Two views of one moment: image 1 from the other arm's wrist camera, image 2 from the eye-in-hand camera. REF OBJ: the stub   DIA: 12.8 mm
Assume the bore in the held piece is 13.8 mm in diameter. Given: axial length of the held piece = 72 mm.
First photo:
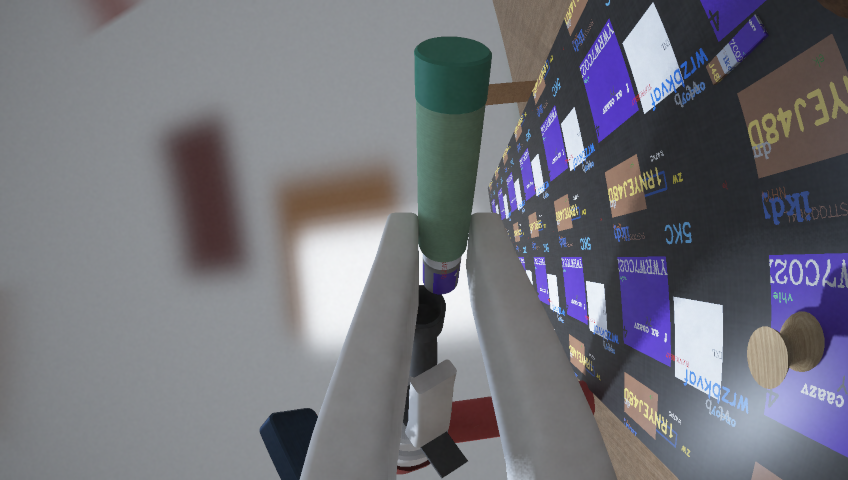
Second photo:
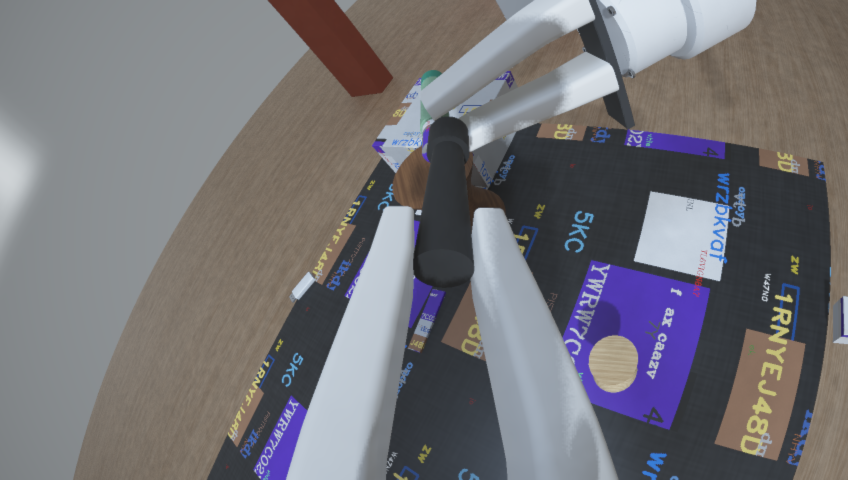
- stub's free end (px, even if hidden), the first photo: (440,280)
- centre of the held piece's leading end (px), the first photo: (421,306)
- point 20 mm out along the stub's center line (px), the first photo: (438,306)
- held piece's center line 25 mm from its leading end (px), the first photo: (421,331)
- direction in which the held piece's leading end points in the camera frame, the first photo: [0.02, -0.57, -0.82]
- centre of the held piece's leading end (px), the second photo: (448,133)
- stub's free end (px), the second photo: (436,153)
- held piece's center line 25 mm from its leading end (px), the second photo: (447,168)
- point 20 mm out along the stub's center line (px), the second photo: (437,180)
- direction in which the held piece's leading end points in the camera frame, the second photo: [0.07, -0.74, 0.67]
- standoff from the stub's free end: 0.0007 m
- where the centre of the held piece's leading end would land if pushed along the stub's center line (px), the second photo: (448,132)
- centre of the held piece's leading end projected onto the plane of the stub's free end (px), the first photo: (421,305)
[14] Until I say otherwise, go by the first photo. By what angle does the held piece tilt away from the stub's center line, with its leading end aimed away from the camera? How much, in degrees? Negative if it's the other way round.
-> -4
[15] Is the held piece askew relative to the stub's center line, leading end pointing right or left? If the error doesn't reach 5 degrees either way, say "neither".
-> neither
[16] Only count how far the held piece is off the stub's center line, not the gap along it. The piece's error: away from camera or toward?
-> Toward the camera.
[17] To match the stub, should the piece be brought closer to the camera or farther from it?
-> Farther
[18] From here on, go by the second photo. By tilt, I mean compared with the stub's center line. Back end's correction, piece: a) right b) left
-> a
